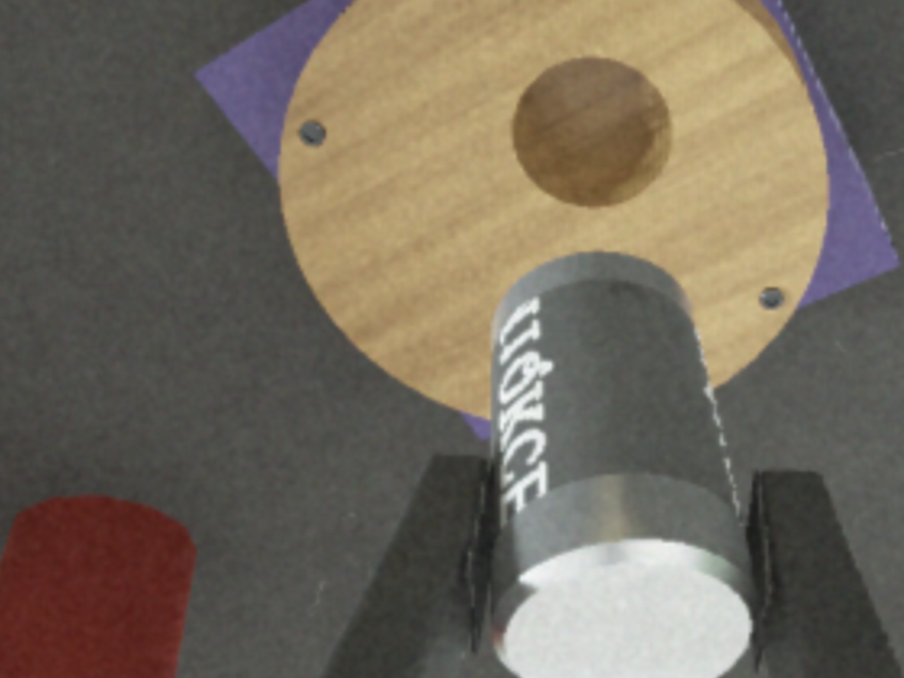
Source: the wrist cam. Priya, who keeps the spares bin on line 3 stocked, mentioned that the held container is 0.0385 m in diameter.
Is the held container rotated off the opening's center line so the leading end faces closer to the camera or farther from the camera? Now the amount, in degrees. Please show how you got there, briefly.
Leading end at (592,327)
50 mm back along its center line: (616,533)
If it were straight, that would be at (576,510)
The difference has a component of 21.0 px farther from the camera
At about 4.74 px/mm, that's 21.0 / 4.74 = 4.4 mm
Its rear end leans asin(4.4 / 50) = 5° that way, so its leading end points closer to the camera
Final answer: 5° closer

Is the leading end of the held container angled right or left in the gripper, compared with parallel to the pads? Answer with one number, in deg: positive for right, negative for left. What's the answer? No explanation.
-7

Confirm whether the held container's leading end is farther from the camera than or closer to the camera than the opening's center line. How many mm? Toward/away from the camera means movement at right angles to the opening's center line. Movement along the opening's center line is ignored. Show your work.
Leading end at (592,327), opening at (592,135)
Gap along the axis ≈ 82.5 mm
Pushed straight in, it lands at (608,147)
Its miss has a component of 10.3 px farther from the camera
Scale that way ≈ 3.67 px/mm
Offset = 10.3 / 3.67 = 2.8 mm
Final answer: 2.8 mm farther

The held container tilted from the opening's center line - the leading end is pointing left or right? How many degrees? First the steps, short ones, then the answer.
Leading end at (592,327)
50 mm back along its center line: (616,533)
If it were straight, that would be at (576,510)
The difference has a component of 41.9 px right
At about 6.54 px/mm, that's 41.9 / 6.54 = 6.4 mm
Its rear end leans asin(6.4 / 50) = 7° that way, so its leading end points left
Final answer: 7° left
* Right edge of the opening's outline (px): (672,143)
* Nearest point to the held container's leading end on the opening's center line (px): (570,312)
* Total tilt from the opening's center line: 9°
